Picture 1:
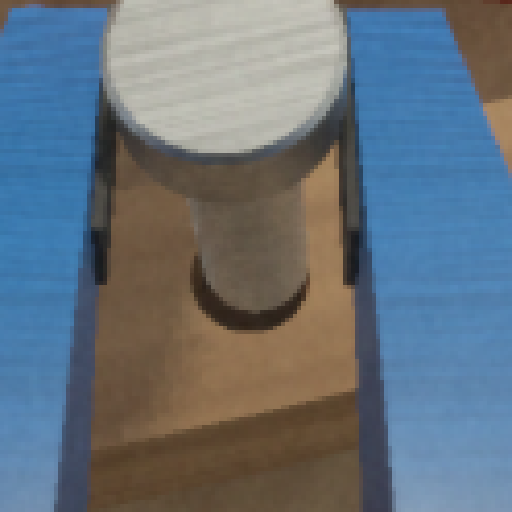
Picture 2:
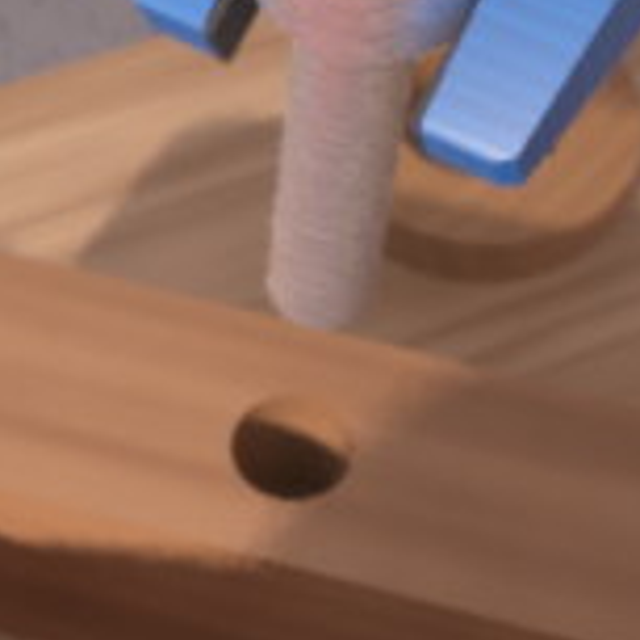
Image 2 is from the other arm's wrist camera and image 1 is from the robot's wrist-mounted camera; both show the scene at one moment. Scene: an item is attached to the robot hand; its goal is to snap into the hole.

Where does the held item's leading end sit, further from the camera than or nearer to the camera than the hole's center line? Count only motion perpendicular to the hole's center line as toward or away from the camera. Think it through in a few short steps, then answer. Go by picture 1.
Picture 1: tip at x=256, y=261, hole at x=249, y=277
Picture 2: tip at x=321, y=284, hole at x=292, y=446
Let g be the gap along the axis, d the offset away from picture 1's camera, and s the offset to the right in picture 1
s ≈ 0.4 mm
In picture 1 it looks 1.2 mm out along the axis: 0.3 g + 0.96 d = 1.2
In picture 2 it looks 11.8 mm out along the axis: 0.53 g - 0.72 d + 0.45 s = 11.8
Solving: g = 16.6 mm, d = -3.9 mm
So: Nearer
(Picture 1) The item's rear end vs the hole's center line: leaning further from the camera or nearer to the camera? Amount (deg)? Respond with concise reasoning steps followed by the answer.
Tip at x=256, y=261
30 mm back along its center line: x=232, y=112
If it were straight, that would be at x=265, y=113
The difference has a component of 0.3 px further from the camera
At about 15.08 px/mm, that's 0.3 / 15.08 = 0.0 mm
Its rear end leans asin(0.0 / 30) = 0° that way
So: 0 degrees
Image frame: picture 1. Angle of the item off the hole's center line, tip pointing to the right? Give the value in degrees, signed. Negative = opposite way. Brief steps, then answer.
Tip at x=256, y=261
30 mm back along its center line: x=232, y=112
If it were straight, that would be at x=265, y=113
The difference has a component of 32.3 px to the left
At about 16.55 px/mm, that's 32.3 / 16.55 = 2.0 mm
Its rear end leans asin(2.0 / 30) = 4° that way, so its tip points to the right
So: 4
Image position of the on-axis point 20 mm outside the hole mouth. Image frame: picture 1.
x=254, y=199
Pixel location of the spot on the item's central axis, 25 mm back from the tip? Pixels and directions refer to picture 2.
x=353, y=59
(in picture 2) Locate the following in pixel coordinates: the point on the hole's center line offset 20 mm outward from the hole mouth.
x=297, y=297
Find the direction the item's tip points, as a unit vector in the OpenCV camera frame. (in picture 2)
[-0.08, 0.55, 0.83]
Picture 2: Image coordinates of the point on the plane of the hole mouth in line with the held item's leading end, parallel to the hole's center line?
x=315, y=409
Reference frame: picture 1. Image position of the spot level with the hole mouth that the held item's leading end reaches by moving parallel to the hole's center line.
x=252, y=322
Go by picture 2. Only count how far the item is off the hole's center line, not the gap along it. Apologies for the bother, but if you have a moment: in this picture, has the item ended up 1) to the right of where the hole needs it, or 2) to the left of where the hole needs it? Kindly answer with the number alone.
1
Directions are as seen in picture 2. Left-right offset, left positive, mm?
-1.7 mm
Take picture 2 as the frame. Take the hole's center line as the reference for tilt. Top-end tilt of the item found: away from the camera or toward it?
The top end is tilted 2° toward the camera.
